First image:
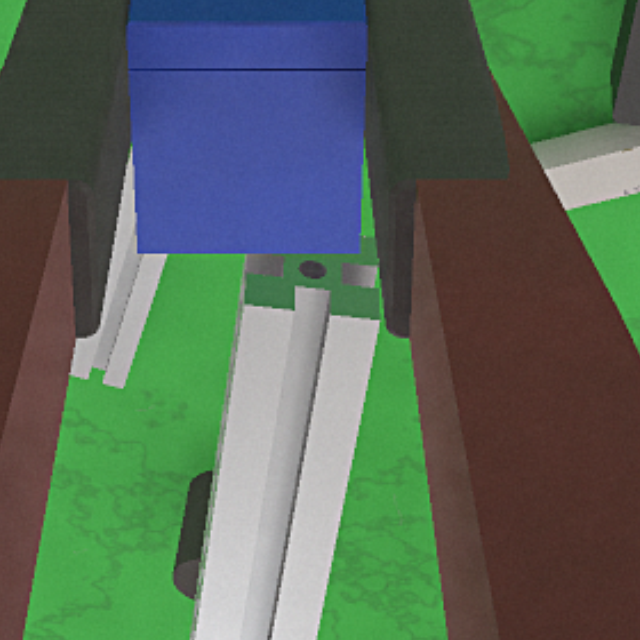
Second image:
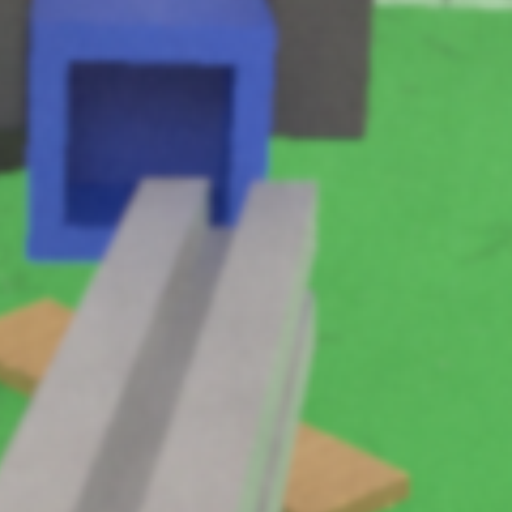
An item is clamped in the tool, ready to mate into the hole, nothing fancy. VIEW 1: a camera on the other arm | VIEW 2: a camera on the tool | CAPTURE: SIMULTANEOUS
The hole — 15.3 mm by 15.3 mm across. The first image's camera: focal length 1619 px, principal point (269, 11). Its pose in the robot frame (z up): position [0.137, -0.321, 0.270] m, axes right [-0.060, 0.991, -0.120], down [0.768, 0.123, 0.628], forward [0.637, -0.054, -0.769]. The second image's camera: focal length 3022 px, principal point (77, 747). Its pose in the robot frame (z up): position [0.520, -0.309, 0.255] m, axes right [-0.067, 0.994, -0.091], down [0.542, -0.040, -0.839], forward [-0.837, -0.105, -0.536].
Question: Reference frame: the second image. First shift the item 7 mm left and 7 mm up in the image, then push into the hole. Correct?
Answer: Not yet. Tilt the item's back end 7.0° right, pivoting on its tip. Then make that move, and guide it straight in.
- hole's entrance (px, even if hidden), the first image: (249, 189)
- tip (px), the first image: (312, 269)
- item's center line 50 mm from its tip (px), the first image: (260, 577)
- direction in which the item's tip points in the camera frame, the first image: [0.12, -0.87, -0.48]
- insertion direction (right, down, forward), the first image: [0.00, -0.88, -0.48]
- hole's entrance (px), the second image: (148, 146)
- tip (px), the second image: (229, 265)
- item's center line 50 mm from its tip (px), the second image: (175, 426)
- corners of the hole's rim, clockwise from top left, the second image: (67, 58), (236, 64), (228, 231), (62, 226)
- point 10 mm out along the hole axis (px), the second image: (151, 168)
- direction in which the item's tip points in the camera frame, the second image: [0.12, -0.38, 0.92]
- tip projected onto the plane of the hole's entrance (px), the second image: (221, 225)
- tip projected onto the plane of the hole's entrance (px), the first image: (314, 151)
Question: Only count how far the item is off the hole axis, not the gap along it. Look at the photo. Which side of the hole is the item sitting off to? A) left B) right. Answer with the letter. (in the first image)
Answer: B
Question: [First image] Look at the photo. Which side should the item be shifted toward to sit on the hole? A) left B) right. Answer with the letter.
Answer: A
